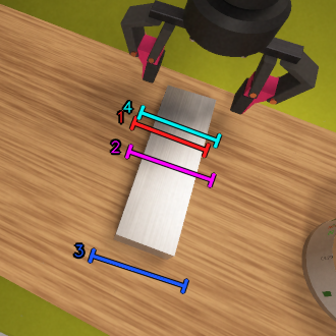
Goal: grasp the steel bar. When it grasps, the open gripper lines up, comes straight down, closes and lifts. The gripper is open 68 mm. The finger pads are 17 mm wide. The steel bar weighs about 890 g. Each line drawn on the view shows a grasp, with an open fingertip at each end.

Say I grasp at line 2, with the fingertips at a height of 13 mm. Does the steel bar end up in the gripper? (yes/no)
yes
